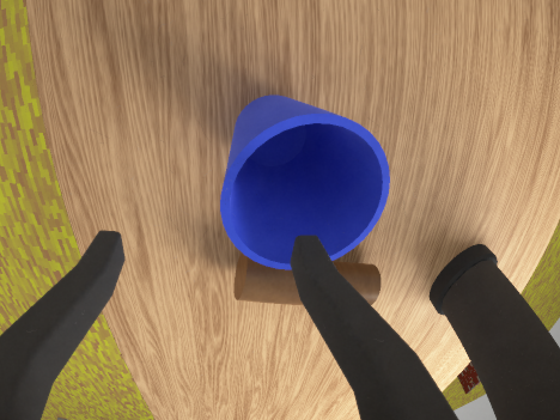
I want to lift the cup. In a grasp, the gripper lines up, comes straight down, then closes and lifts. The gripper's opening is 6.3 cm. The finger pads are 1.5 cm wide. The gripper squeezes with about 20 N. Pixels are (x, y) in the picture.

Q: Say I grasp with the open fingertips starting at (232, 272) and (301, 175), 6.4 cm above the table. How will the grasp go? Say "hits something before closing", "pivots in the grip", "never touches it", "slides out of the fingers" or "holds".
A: holds
